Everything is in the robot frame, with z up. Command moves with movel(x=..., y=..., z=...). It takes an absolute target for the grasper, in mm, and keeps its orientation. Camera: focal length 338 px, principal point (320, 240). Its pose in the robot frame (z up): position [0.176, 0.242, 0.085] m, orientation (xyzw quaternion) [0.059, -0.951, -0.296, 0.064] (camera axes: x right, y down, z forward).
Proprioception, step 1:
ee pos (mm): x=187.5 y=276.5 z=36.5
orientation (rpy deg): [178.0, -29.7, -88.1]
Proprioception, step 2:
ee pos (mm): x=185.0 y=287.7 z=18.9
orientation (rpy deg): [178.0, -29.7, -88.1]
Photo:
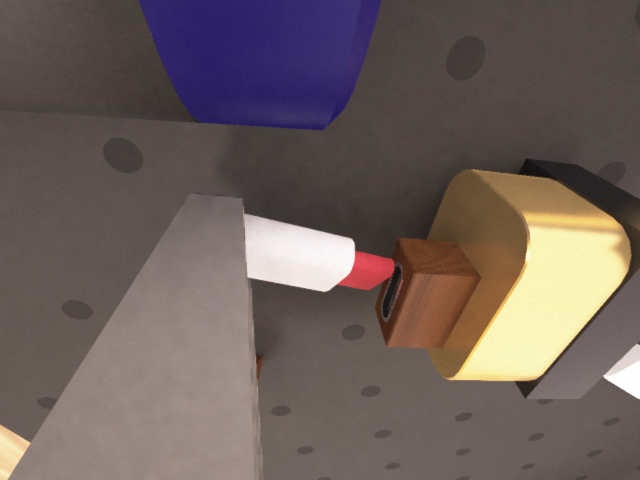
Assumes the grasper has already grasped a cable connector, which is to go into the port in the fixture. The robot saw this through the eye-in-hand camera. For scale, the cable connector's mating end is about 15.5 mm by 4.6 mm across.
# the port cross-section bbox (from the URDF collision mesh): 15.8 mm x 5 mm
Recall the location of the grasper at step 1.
x=187.5 y=276.5 z=36.5
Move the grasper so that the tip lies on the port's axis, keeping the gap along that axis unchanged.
movel(x=185.0, y=289.1, z=23.7)
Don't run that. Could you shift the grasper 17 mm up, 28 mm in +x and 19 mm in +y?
movel(x=213.0, y=306.7, z=35.9)
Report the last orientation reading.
[178.0, -29.7, -88.1]
